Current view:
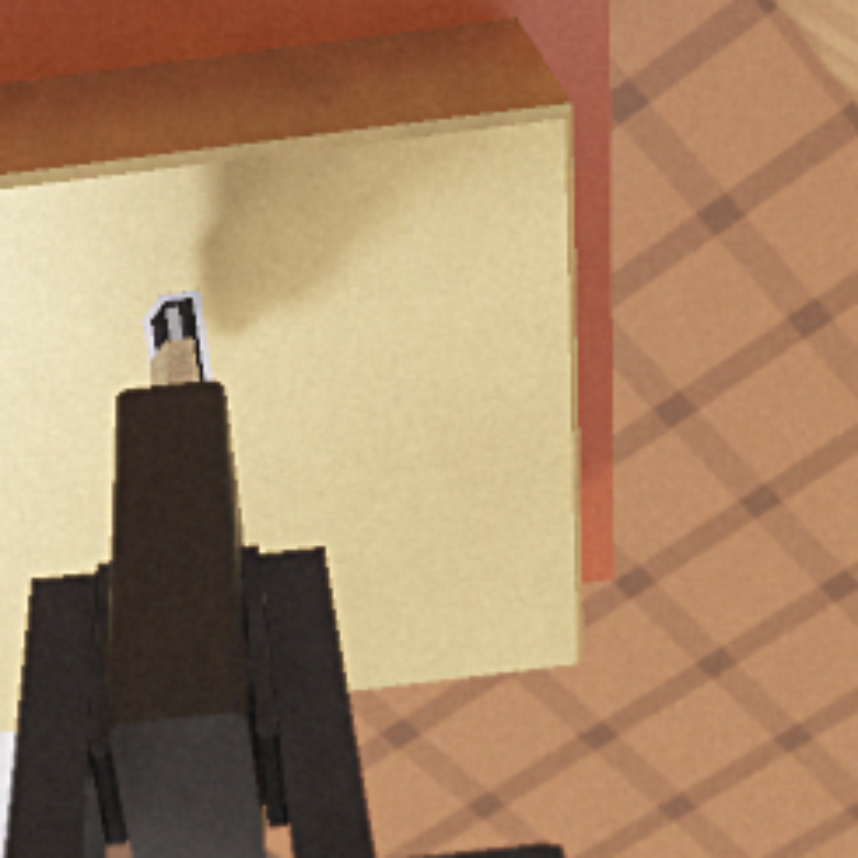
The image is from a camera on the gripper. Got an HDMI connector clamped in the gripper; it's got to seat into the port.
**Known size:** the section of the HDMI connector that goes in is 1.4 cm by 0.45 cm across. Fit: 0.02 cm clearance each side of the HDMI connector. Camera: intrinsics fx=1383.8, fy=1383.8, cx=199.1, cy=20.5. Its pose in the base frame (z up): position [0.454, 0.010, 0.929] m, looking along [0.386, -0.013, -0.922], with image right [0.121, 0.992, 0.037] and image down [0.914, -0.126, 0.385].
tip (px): [178, 395]
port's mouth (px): [178, 355]
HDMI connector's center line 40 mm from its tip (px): [189, 752]
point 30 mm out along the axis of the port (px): [186, 561]
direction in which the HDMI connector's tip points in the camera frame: [-0.03, -0.42, 0.91]
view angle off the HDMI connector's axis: 40°
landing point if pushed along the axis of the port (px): [176, 333]
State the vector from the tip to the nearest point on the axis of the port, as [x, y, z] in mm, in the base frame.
[2.8, -0.1, 0.0]
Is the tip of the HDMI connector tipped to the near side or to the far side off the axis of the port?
near side
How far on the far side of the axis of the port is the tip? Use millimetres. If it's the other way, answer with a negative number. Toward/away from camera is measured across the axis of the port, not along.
-2.8
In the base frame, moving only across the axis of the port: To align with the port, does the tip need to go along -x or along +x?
+x
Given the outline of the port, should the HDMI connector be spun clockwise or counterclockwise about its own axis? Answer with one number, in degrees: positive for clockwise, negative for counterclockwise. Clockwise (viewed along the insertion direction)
-1
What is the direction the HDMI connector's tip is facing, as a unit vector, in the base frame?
[-0.04, 0.01, -1.00]
